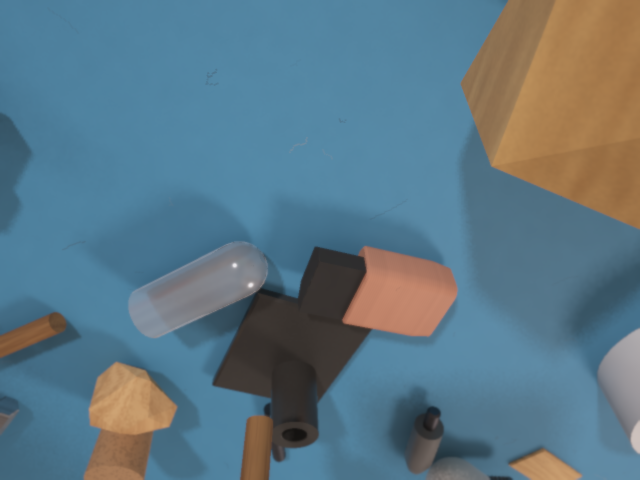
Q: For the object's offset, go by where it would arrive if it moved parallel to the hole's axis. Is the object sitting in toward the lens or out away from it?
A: in
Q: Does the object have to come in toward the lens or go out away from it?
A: out
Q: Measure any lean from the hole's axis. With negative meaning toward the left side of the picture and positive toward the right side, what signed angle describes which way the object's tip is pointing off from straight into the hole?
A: +2°
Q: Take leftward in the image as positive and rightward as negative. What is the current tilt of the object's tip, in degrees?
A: -2°
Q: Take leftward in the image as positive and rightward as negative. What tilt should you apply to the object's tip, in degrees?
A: 2°
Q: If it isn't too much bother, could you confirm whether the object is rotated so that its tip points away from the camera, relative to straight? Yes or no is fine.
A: No
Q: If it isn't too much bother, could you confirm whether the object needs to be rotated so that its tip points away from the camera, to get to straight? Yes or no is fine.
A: Yes
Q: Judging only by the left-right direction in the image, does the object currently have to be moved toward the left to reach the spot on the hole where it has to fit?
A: No
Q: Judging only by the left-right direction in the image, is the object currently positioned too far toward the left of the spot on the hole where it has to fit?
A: Yes
